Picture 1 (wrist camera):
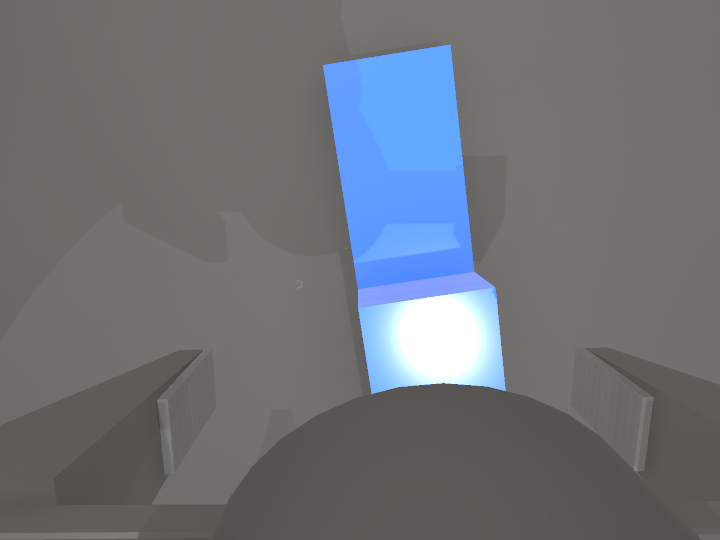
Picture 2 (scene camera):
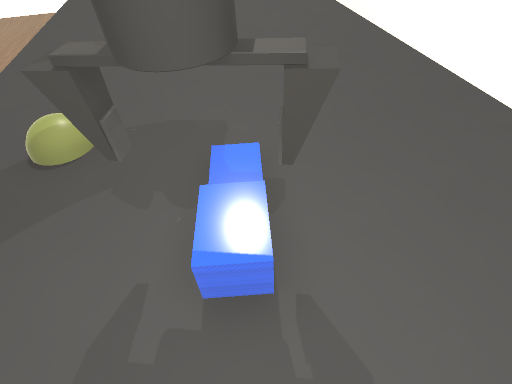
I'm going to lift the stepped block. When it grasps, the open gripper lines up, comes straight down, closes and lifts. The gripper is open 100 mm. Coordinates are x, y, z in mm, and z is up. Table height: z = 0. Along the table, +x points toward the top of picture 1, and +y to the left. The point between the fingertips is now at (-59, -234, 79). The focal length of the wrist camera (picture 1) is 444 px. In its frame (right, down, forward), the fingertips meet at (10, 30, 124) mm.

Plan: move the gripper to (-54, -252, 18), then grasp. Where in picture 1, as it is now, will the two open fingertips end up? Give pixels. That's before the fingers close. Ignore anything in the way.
(304, 304) and (545, 303)

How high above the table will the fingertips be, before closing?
18 mm

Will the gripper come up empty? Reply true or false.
false
